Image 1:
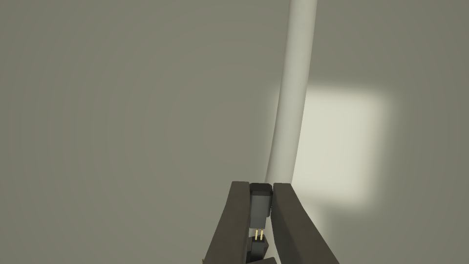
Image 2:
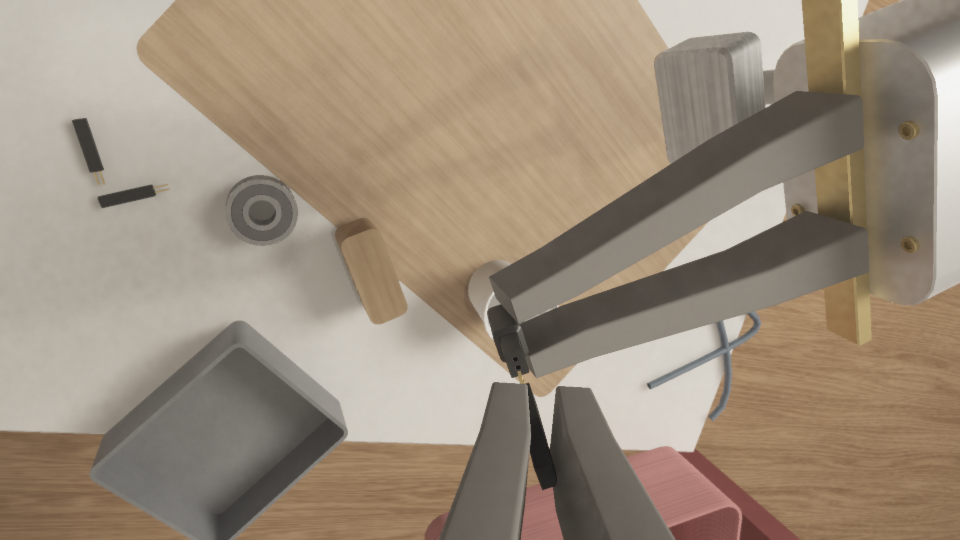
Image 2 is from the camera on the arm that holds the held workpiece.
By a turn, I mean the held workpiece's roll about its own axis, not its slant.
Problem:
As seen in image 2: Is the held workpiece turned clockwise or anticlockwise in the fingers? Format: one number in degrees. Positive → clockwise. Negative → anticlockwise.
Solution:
-21
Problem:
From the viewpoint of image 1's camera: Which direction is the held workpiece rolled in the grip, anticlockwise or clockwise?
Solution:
Clockwise
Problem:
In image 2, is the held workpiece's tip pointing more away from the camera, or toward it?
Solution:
Away
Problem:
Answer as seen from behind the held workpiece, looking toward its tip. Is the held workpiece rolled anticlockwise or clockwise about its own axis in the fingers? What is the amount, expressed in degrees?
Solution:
21° anticlockwise
